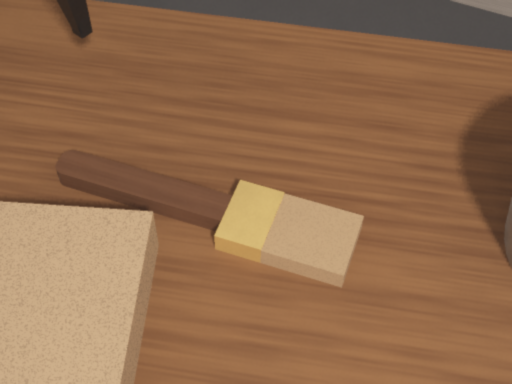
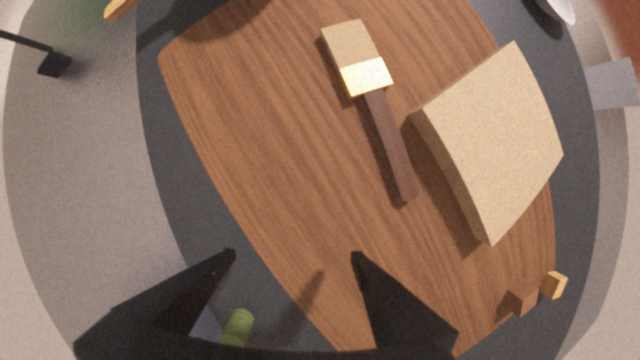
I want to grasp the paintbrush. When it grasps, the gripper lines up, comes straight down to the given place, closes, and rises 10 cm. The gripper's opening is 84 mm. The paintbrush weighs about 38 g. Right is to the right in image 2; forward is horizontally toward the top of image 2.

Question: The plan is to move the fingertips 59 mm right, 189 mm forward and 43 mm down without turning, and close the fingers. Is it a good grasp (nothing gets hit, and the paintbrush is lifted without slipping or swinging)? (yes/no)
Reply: yes

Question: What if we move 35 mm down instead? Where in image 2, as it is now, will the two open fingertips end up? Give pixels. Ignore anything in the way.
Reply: (248, 238) and (344, 239)

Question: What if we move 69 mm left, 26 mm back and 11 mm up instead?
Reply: (162, 279) and (255, 293)

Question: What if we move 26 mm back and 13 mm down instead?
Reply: (244, 276) and (346, 278)
